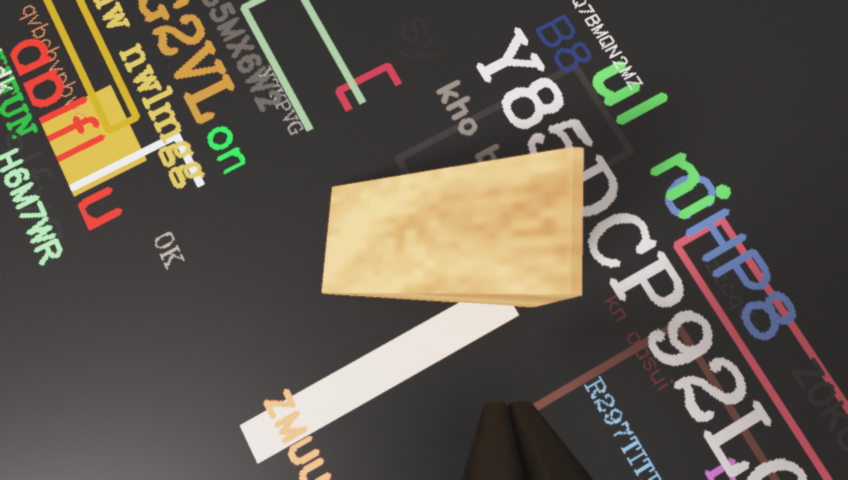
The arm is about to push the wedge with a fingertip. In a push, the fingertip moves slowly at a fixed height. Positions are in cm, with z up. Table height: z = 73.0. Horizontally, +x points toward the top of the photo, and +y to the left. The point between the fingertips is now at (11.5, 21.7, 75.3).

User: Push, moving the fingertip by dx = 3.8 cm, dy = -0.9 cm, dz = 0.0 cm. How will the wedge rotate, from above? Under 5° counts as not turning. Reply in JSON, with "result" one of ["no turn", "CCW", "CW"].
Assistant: {"result": "CCW"}
